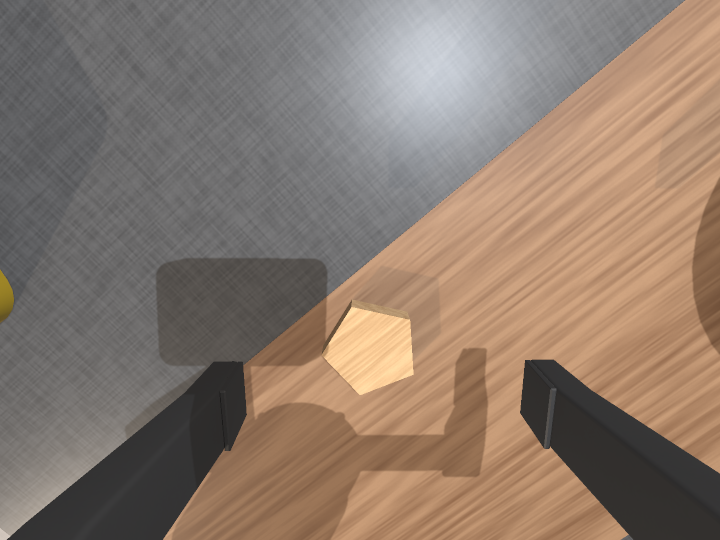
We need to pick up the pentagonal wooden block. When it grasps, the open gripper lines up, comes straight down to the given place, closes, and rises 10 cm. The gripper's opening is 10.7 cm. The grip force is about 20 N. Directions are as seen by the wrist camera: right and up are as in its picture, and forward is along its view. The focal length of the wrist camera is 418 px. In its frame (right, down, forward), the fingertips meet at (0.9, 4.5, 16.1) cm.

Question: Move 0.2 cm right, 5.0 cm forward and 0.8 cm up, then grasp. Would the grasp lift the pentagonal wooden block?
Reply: Yes.

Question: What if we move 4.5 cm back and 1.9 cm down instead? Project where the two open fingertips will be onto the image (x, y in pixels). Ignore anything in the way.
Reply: (200, 503) and (585, 500)

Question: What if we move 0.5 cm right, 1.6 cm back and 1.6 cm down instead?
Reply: (247, 447) and (555, 445)

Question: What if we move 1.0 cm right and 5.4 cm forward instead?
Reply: (294, 358) and (501, 357)

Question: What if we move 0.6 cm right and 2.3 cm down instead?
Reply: (259, 448) and (536, 446)

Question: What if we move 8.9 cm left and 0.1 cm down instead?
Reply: (15, 391) and (292, 389)

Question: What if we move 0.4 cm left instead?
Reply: (235, 388) and (512, 386)

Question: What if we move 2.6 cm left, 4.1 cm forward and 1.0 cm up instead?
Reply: (213, 342) and (434, 341)
